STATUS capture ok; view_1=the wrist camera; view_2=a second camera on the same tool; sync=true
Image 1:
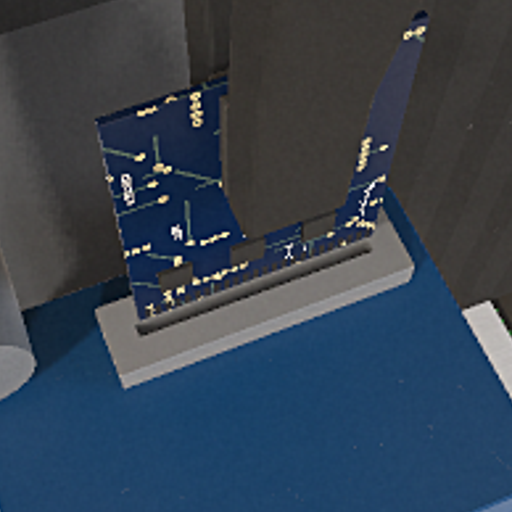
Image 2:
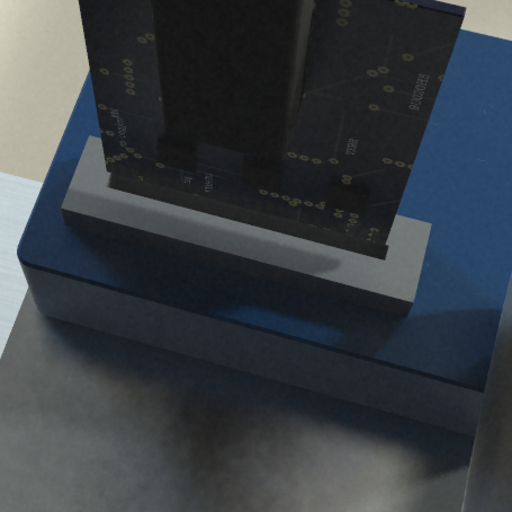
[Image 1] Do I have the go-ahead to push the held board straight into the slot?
Yes. It's lined up and straight, so guide it straight in.
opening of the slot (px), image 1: x=256, y=287
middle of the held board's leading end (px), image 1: x=256, y=274
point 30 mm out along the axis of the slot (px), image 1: x=259, y=208
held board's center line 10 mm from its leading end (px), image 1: x=257, y=249
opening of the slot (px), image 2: x=245, y=215
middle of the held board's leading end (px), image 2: x=244, y=204
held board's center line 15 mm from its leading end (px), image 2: x=247, y=160
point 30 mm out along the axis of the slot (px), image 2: x=251, y=125
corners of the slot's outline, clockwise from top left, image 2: x=110, y=172, x=389, y=245, x=385, y=260, x=105, y=186
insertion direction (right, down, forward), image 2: [0.01, 0.43, 0.90]
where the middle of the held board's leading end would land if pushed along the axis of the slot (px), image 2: x=243, y=216
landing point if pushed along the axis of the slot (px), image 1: x=256, y=285
